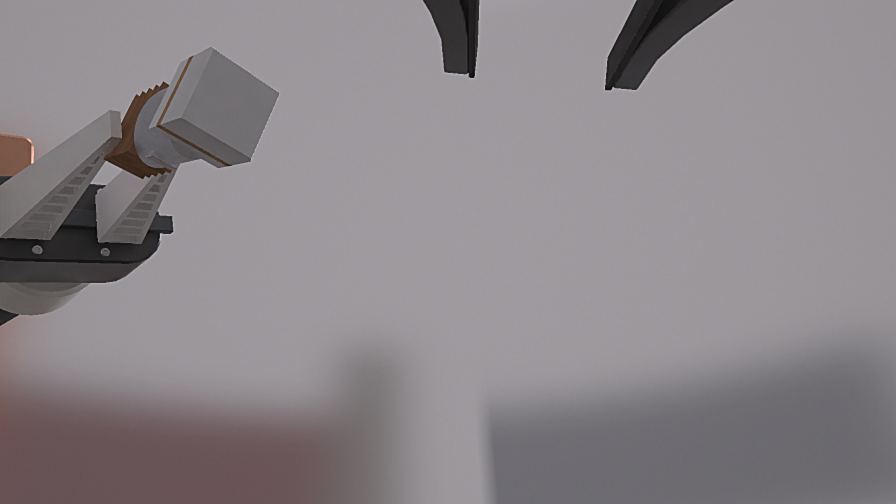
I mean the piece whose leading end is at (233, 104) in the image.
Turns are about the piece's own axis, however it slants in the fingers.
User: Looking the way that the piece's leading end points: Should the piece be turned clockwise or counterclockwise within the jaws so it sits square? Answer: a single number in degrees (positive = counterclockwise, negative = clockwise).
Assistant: -22

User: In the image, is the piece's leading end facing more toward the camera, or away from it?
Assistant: Toward
